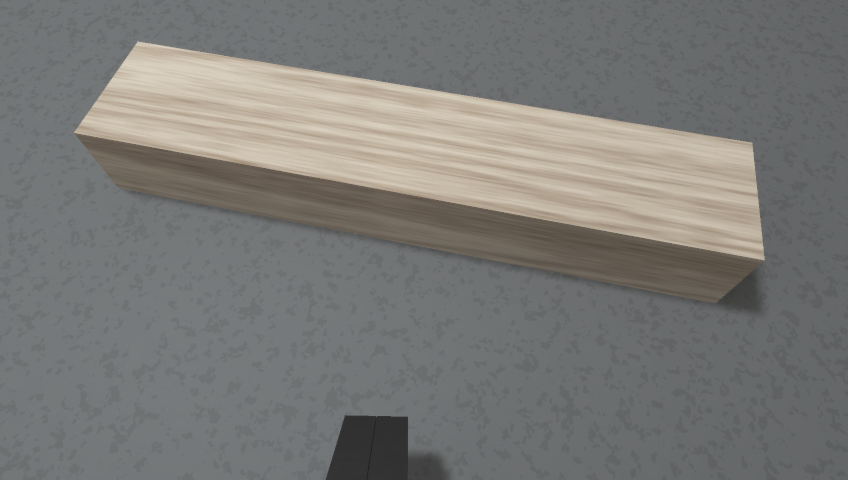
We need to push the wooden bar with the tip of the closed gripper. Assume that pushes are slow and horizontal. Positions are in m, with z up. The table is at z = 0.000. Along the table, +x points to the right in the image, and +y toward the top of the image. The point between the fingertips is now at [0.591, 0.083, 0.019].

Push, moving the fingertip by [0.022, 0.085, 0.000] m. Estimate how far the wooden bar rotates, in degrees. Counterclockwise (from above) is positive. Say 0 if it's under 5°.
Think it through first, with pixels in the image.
The push goes from [376, 429] to [459, 141].
In the image, it goes mostly up.
The center of mass is at [413, 166]. Projected to the push's height, it's at [413, 155].
The push's line passes right of the center of mass.
Pushing up, right of the center of mass, turns it counterclockwise.
Answer: 18
